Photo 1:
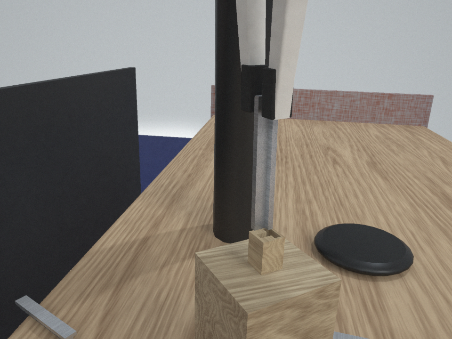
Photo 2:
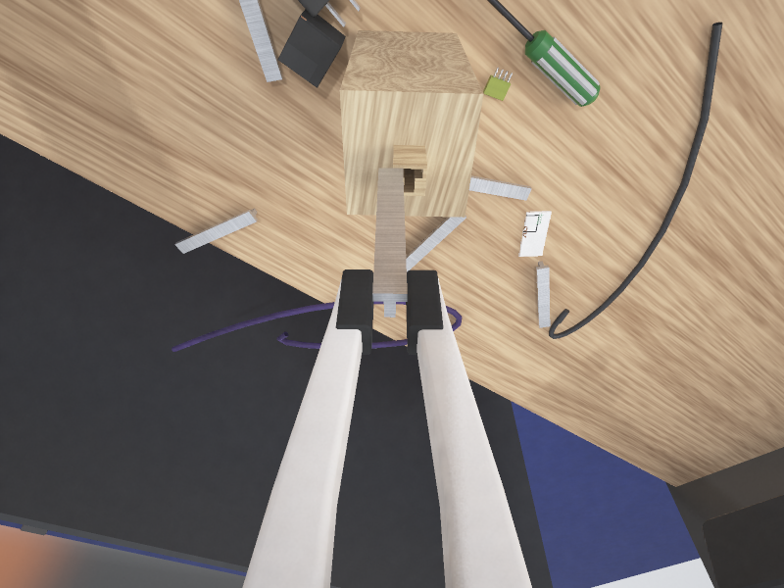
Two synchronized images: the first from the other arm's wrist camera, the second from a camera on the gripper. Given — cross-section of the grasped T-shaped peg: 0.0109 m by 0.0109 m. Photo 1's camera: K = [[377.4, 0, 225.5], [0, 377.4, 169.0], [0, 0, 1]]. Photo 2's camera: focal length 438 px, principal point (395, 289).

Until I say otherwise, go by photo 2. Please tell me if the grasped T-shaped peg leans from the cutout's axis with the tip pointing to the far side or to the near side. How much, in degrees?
Near side, 2°

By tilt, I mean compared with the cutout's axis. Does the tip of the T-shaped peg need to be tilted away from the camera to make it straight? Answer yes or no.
yes

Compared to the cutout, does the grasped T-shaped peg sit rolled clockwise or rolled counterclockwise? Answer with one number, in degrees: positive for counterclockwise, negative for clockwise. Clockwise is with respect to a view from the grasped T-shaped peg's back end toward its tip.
1

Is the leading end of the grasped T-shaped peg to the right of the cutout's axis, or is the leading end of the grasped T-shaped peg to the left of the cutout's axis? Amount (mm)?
Left, 8.5 mm

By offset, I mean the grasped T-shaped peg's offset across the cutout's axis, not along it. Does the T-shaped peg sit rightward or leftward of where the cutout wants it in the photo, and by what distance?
Leftward, 8.5 mm

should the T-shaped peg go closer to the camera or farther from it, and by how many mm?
farther from the camera, 1.2 mm
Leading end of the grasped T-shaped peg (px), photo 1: (260, 227)
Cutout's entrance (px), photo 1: (266, 234)
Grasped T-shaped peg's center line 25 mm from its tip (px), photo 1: (261, 189)
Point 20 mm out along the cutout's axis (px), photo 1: (269, 203)
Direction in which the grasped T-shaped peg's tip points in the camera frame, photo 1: [0.00, 0.94, 0.34]
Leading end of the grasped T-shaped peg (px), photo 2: (390, 179)
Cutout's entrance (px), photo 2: (409, 180)
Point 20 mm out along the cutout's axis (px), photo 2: (410, 203)
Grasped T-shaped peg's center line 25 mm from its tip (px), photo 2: (390, 209)
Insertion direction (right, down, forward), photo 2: [0.00, -0.66, 0.75]
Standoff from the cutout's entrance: 0.4 mm
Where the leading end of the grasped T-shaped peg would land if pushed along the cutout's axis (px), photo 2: (390, 178)
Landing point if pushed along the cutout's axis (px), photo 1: (260, 227)

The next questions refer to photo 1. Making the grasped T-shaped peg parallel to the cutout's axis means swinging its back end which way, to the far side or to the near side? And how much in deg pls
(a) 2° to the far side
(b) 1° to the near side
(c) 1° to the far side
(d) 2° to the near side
a

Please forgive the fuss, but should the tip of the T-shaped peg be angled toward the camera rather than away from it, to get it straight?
Yes
